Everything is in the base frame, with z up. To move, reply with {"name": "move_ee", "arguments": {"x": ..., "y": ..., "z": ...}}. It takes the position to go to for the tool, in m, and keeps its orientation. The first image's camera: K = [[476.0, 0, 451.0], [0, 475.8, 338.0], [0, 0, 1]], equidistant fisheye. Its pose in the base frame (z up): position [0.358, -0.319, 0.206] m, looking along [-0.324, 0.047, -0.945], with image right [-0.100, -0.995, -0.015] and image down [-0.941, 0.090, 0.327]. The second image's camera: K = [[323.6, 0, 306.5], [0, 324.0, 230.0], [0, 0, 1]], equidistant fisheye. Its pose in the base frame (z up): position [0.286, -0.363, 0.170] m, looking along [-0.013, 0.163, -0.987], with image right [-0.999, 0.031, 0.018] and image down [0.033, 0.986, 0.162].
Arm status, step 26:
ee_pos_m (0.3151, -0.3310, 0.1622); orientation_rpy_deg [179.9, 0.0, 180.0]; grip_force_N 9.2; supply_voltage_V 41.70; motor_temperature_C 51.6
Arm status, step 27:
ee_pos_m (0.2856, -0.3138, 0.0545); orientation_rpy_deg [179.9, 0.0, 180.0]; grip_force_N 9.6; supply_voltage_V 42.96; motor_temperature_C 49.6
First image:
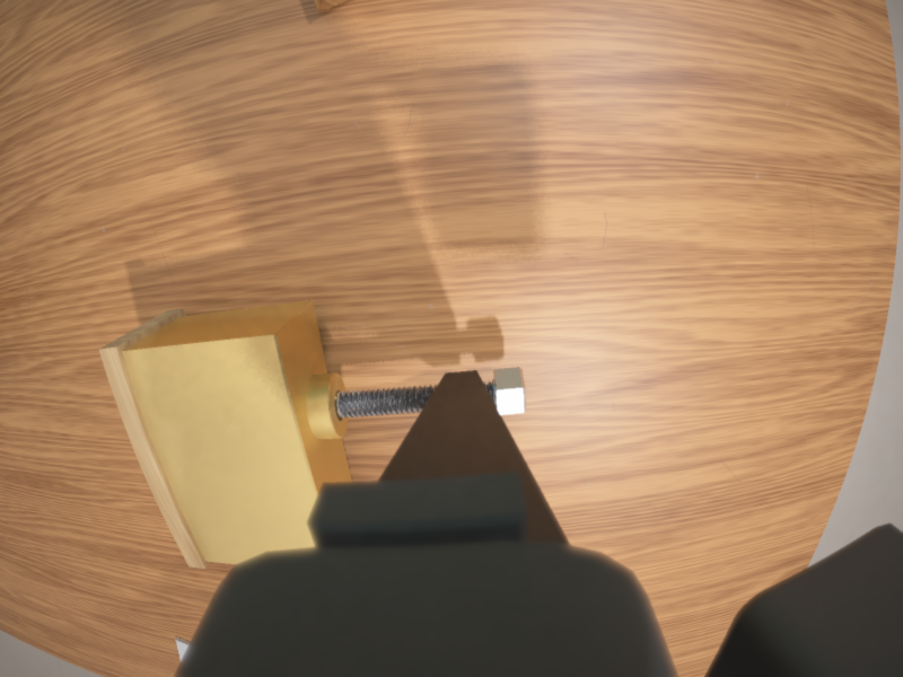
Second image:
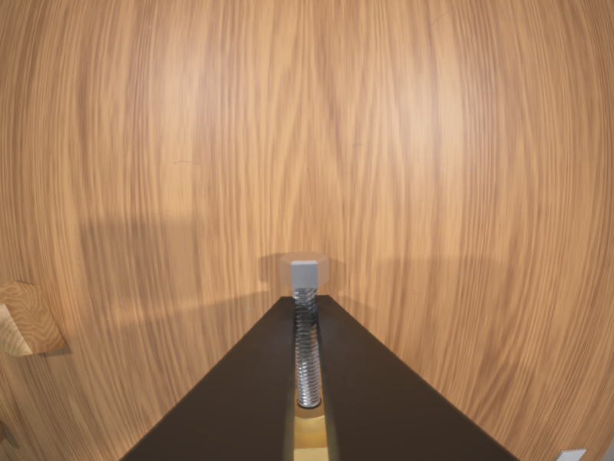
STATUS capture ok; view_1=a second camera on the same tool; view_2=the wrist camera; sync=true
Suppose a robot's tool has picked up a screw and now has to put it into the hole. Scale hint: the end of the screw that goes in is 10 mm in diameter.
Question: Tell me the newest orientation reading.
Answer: [179.9, 0.0, 180.0]
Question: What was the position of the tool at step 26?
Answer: (0.3151, -0.3310, 0.1622)
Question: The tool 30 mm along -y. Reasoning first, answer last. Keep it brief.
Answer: Now at (0.2856, -0.3138, 0.0545)
Move by (0.0000, -0.0300, 0.0000)
x: 0.2856 + 0.0000 = 0.2856
y: -0.3138 - 0.0300 = -0.3438
z: 0.0545 + 0.0000 = 0.0545
Answer: {"name": "move_ee", "arguments": {"x": 0.2856, "y": -0.3438, "z": 0.0545}}
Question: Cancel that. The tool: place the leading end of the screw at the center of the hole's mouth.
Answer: {"name": "move_ee", "arguments": {"x": 0.2856, "y": -0.3136, "z": 0.0549}}
